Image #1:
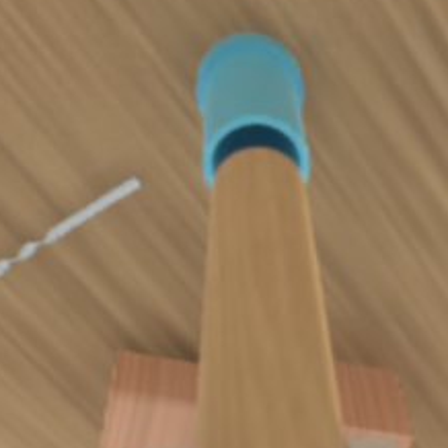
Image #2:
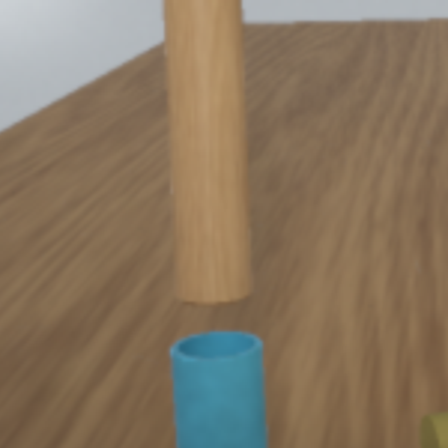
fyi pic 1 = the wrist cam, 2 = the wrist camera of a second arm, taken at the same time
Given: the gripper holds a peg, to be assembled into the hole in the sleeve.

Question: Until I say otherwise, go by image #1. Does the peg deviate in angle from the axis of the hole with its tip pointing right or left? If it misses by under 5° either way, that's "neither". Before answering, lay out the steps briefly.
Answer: Tip at (258, 189)
50 mm back along its center line: (264, 316)
If it were straight, that would be at (270, 329)
The difference has a component of 4.6 px left
At about 6.75 px/mm, that's 4.6 / 6.75 = 0.7 mm
Its back end leans asin(0.7 / 50) = 1° that way, so its tip points right
Answer: neither

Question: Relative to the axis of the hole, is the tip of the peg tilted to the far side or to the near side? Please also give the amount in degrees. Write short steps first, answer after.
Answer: Tip at (258, 189)
50 mm back along its center line: (264, 316)
If it were straight, that would be at (270, 329)
The difference has a component of 13.0 px to the near side
At about 5.65 px/mm, that's 13.0 / 5.65 = 2.3 mm
Its back end leans asin(2.3 / 50) = 3° that way, so its tip points to the far side
Answer: far side, 3°
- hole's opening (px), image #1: (256, 166)
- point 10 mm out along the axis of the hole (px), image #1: (258, 186)
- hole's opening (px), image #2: (216, 345)
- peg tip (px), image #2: (214, 298)
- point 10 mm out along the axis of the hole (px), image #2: (214, 304)
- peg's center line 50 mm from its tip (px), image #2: (206, 87)
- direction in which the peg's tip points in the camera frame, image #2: [0.01, 0.99, 0.16]
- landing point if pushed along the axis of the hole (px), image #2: (216, 345)
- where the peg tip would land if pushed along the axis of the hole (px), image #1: (256, 165)

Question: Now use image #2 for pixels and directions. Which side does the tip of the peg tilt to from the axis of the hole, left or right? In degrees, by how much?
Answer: left, 1°
